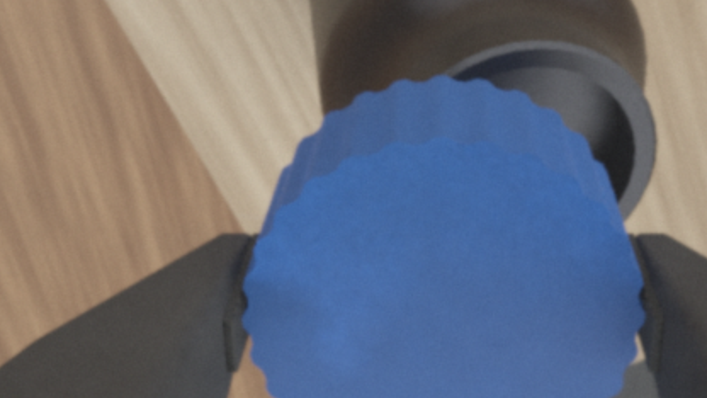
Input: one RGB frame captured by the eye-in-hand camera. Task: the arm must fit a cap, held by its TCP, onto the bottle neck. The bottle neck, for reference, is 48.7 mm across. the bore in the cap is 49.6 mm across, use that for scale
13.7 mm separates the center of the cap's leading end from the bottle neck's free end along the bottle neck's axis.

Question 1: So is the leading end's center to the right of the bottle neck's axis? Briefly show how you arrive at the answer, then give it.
Leading end at (443, 238), bottle neck at (525, 169)
Gap along the axis ≈ 13.7 mm
Pushed straight on, it lands at (429, 188)
Its miss has a component of 96.0 px to the left
Scale that way ≈ 5.81 px/mm
Offset = 96.0 / 5.81 = 16.5 mm
=> no
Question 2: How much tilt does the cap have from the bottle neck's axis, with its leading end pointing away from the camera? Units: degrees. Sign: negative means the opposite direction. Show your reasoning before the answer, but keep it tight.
Leading end at (443, 238)
20 mm back along its center line: (443, 315)
If it were straight, that would be at (467, 326)
The difference has a component of 16.4 px nearer to the camera
At about 5.46 px/mm, that's 16.4 / 5.46 = 3.0 mm
Its rear end leans asin(3.0 / 20) = 9° that way, so its leading end points further from the camera
=> +9
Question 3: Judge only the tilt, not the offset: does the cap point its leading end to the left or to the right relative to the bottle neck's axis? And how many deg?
7° right
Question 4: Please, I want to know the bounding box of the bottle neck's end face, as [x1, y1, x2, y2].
[391, 48, 652, 276]
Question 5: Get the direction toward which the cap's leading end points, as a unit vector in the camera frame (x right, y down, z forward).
[0.00, -0.33, 0.94]
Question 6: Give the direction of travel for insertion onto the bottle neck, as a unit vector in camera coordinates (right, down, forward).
[-0.17, -0.42, 0.89]
